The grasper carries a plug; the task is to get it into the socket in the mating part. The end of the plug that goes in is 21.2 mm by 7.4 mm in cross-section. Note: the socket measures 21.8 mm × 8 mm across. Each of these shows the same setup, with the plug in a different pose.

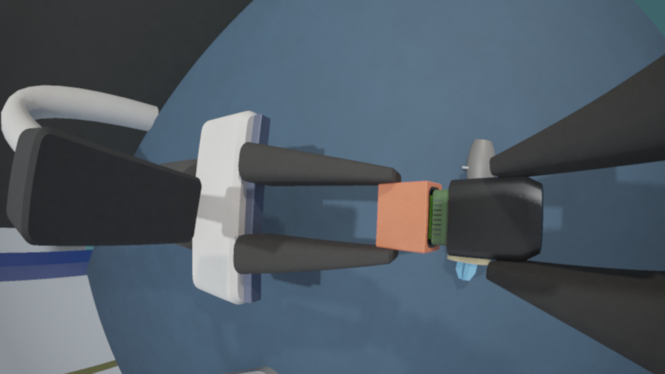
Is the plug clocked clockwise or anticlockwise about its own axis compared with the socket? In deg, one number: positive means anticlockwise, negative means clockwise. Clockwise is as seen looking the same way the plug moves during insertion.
0.0

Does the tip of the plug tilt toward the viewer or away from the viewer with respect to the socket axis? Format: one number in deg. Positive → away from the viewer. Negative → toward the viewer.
0.0

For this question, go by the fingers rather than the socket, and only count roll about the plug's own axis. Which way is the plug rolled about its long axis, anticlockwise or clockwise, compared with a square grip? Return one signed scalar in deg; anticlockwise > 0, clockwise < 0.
0.0

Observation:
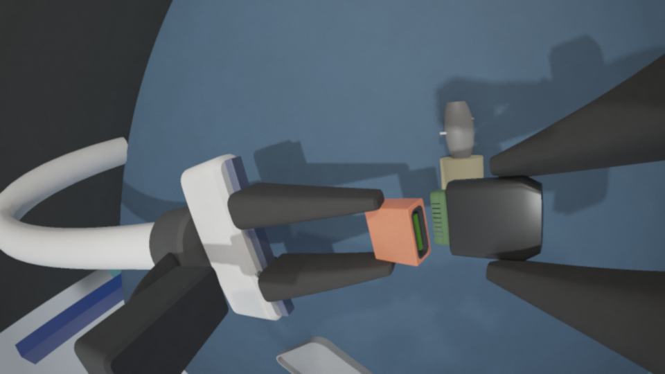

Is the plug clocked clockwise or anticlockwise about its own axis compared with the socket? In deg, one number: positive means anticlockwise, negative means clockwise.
-7.3

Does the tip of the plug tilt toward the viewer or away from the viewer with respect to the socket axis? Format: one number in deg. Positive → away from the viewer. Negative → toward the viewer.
0.5

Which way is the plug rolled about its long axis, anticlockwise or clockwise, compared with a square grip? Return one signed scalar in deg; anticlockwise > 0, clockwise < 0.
16.5

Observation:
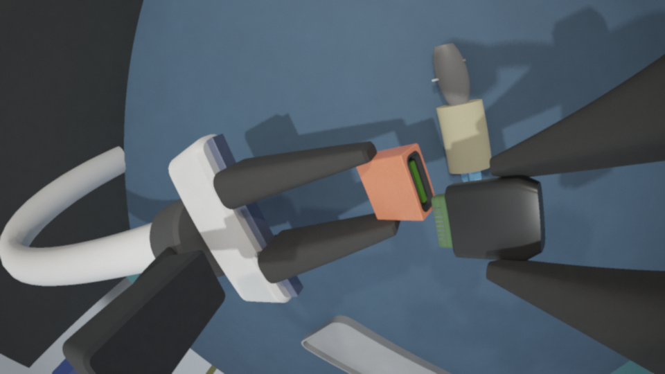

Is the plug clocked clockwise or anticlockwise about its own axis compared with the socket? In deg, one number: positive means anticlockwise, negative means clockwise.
-14.3

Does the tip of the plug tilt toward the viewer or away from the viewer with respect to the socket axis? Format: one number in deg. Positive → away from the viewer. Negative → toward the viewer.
3.2

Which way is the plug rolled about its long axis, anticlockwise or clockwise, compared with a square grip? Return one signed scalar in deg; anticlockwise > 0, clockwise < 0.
18.5

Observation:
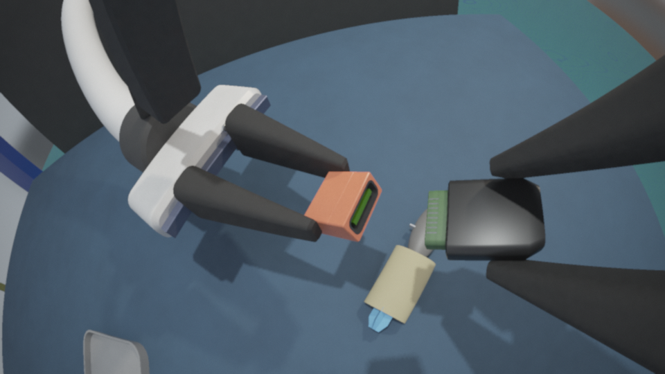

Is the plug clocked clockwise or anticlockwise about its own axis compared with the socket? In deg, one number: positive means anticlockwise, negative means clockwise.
6.7

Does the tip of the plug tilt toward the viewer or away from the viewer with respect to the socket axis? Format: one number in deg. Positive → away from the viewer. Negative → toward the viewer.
-12.4

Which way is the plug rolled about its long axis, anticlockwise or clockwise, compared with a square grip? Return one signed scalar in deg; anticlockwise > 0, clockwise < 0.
-23.9

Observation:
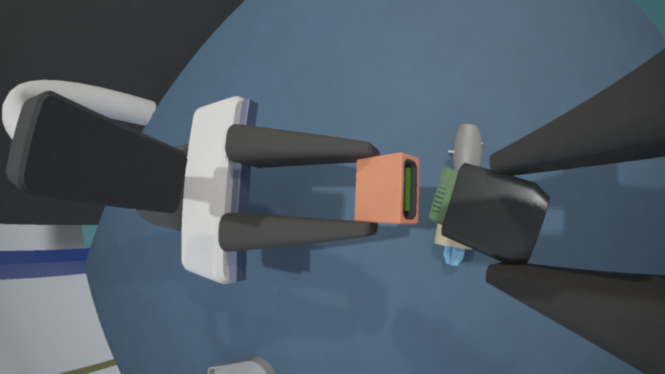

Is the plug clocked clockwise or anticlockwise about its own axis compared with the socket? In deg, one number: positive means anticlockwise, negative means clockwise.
0.0

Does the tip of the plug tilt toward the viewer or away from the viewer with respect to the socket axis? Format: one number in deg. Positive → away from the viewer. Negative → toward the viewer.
0.6

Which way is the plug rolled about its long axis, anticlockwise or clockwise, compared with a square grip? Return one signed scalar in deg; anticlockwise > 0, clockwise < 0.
0.2

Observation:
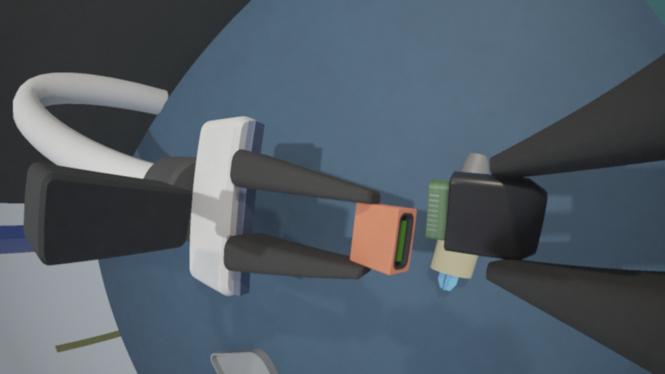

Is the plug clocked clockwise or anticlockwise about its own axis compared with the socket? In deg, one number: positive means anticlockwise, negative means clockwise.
17.7

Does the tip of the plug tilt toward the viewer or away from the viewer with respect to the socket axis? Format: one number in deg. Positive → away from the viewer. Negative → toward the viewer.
-20.7

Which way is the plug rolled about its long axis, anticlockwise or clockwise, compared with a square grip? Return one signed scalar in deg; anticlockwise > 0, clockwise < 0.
19.8

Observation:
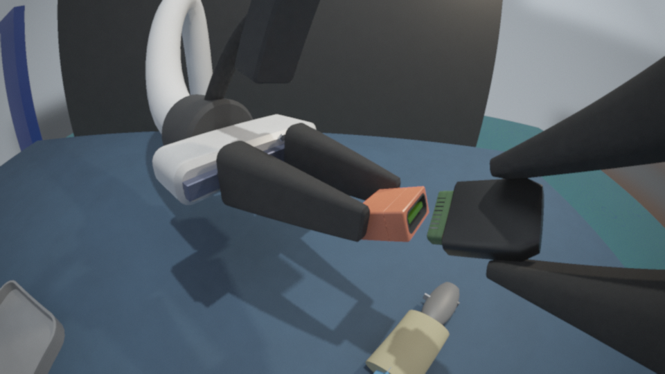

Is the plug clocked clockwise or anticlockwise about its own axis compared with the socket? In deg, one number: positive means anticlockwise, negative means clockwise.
35.2

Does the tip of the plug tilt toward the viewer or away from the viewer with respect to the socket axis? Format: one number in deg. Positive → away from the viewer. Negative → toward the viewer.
9.8

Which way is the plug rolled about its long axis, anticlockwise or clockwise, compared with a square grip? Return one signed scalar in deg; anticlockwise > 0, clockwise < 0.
-27.8

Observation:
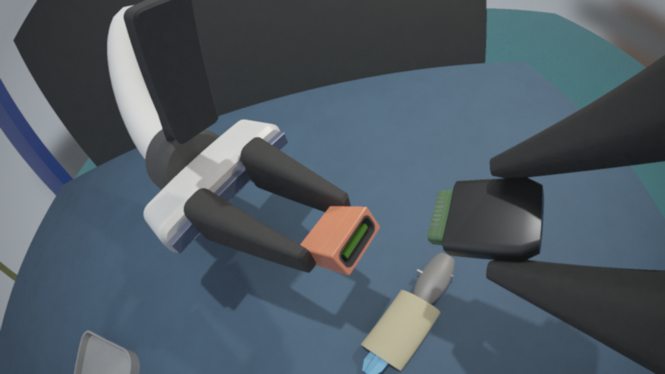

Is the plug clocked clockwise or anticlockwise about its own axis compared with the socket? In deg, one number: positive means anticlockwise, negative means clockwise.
17.5

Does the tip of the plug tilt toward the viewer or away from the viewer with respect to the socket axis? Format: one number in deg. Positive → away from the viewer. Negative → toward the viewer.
0.0

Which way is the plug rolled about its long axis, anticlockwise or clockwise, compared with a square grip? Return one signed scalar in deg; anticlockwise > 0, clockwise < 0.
-24.5
